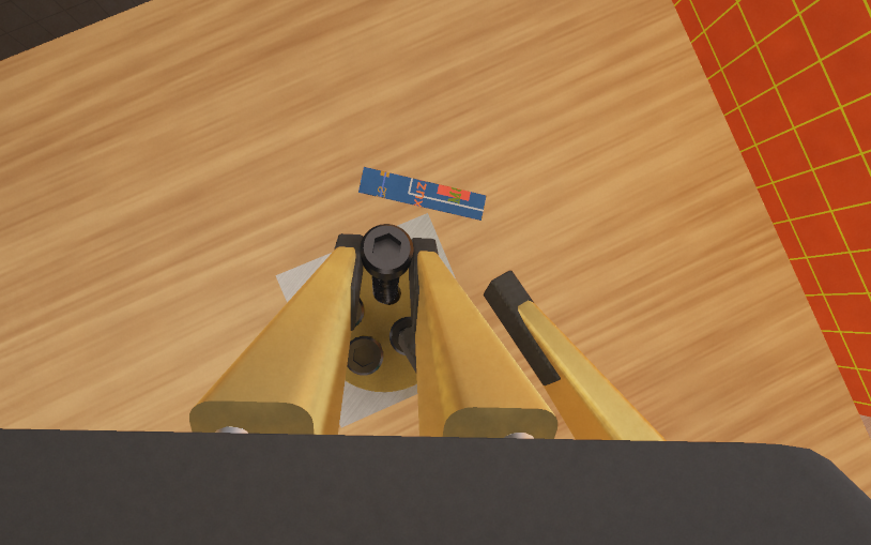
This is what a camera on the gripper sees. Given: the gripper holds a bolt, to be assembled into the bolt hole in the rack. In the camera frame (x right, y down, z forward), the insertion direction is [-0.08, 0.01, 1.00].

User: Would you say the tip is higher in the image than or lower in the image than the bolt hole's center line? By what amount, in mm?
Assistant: 0 mm
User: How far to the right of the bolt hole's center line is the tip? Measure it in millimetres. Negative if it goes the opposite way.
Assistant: -2
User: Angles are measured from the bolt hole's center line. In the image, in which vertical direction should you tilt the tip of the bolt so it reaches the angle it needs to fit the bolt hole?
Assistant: Up
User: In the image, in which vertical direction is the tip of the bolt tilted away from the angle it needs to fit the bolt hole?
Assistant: Down
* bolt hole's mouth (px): (389,293)
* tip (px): (385,292)
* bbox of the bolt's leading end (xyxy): [373, 280, 397, 303]
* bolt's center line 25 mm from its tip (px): (385,273)
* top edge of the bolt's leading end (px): (385,280)
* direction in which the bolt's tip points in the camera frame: [-0.09, 0.23, 0.97]
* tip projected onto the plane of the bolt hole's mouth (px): (385,293)
